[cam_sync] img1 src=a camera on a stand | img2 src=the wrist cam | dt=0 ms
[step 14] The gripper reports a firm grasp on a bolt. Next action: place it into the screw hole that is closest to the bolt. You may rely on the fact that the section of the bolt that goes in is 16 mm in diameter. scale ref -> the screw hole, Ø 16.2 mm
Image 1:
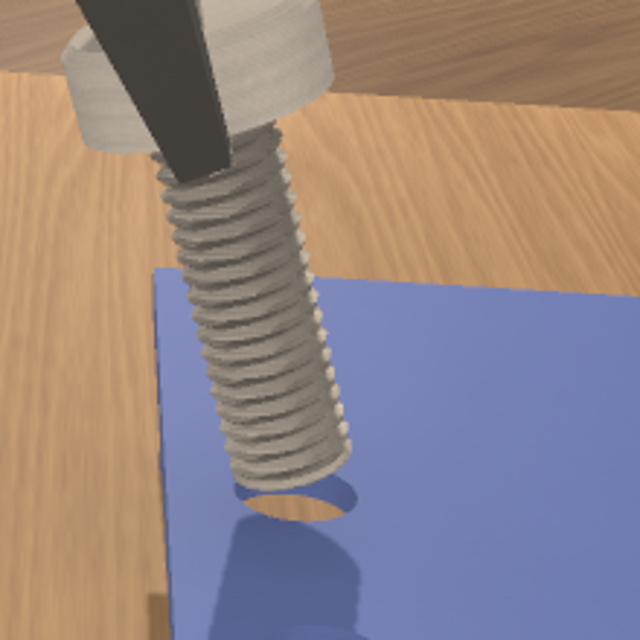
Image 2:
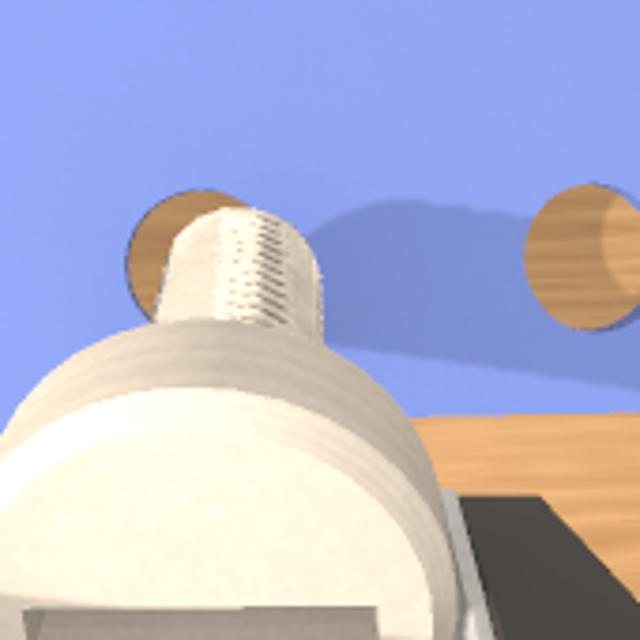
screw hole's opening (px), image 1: (295, 492)
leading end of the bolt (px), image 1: (292, 464)
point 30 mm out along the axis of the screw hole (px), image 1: (321, 275)
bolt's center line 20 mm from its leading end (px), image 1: (258, 319)
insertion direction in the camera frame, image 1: [-0.07, 0.85, 0.52]
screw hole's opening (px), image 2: (201, 266)
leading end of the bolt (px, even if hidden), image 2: (242, 279)
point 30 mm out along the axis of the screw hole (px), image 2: (186, 276)
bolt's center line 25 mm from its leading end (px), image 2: (229, 386)
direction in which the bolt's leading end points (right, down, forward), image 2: [0.08, -0.56, 0.82]
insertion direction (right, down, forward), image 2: [0.05, -0.27, 0.96]
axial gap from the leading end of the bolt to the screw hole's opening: 6.0 mm
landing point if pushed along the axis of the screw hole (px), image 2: (242, 277)
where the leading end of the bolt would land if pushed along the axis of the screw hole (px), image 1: (287, 506)
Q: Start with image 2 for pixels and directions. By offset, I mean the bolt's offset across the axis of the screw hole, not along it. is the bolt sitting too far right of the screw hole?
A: yes
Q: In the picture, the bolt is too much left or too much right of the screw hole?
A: Too much right
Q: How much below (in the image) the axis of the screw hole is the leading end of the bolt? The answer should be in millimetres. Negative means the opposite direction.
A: +1.1
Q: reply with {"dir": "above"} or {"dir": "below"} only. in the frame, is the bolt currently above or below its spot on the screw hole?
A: {"dir": "below"}
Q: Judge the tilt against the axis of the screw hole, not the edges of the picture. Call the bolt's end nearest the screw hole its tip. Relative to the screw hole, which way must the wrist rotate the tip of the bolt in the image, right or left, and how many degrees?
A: Left, 2 degrees
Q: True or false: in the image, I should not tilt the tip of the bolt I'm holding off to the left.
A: False
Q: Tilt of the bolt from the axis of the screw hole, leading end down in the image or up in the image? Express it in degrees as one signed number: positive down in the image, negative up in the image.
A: -18
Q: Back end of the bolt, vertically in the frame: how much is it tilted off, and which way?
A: 18°, down
